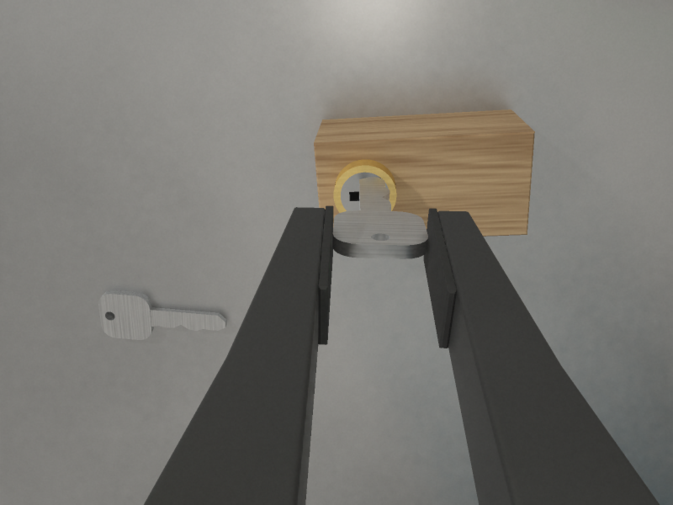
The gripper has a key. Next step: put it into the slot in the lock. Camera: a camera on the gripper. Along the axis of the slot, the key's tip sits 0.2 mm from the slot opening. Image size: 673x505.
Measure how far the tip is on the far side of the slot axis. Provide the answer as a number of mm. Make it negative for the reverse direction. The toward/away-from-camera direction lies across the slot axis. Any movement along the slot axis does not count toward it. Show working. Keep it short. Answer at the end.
Tip at (373, 180), slot at (364, 195)
Gap along the axis ≈ 0.2 mm
Pushed straight in, it lands at (373, 180)
Its miss has a component of 15.8 px closer to the camera
Scale that way ≈ 3.3 px/mm
Offset = 15.8 / 3.3 = 4.8 mm
Final answer: -4.8
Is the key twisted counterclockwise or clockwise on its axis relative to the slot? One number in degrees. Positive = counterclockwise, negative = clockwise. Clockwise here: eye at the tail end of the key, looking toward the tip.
-5
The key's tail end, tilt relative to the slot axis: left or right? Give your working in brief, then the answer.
Tip at (373, 180)
50 mm back along its center line: (381, 250)
If it were straight, that would be at (373, 253)
The difference has a component of 8.0 px right
At about 4.79 px/mm, that's 8.0 / 4.79 = 1.7 mm
Its tail end leans asin(1.7 / 50) = 2° that way, so its tip points left
Final answer: Right
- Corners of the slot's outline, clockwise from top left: (349, 191), (380, 190), (380, 199), (349, 201)
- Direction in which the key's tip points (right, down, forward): [0.03, -0.40, 0.91]
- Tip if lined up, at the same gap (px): (364, 196)
